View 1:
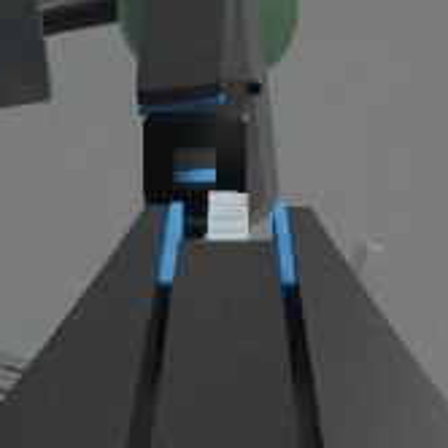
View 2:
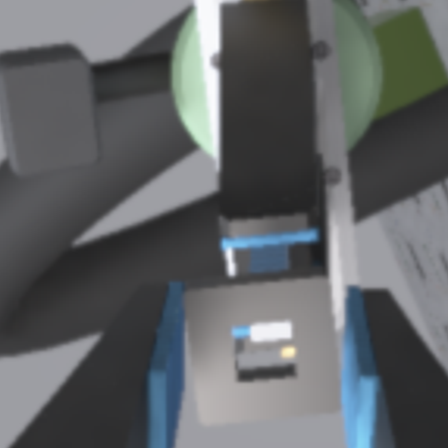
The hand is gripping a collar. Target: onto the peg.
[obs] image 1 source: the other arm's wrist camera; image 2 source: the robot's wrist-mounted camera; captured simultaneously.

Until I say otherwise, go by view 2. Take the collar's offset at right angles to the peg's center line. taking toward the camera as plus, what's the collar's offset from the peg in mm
+6.4 mm
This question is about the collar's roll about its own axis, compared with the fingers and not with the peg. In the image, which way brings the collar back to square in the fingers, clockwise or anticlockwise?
clockwise
